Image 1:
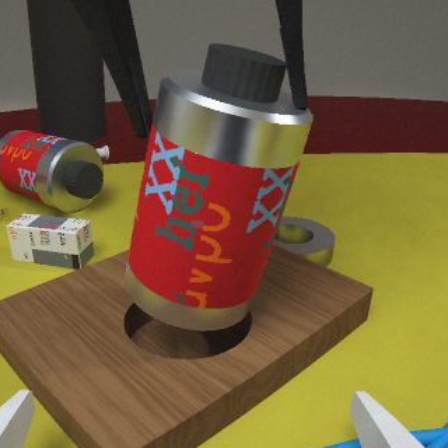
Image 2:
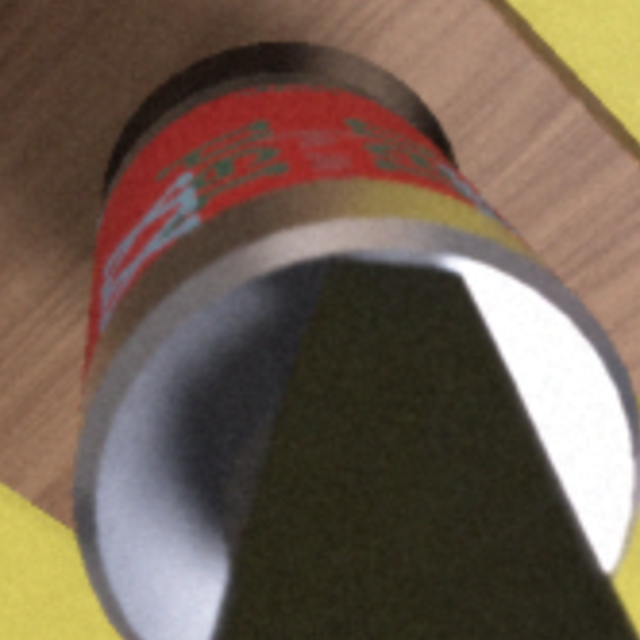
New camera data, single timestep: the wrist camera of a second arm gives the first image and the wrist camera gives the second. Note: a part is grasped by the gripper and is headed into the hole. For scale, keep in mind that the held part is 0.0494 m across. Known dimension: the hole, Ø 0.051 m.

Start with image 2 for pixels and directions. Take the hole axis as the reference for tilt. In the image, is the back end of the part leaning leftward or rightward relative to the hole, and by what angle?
Rightward, 4°

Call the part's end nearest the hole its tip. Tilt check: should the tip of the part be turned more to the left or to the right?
right

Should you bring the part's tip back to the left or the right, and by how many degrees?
The right, 4°

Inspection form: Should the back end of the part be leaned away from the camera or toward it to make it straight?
The back end should be leaned 13° away from the camera.

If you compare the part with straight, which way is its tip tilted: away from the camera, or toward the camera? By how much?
Away from the camera, 13 degrees

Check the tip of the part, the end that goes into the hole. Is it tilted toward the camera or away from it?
Away from it
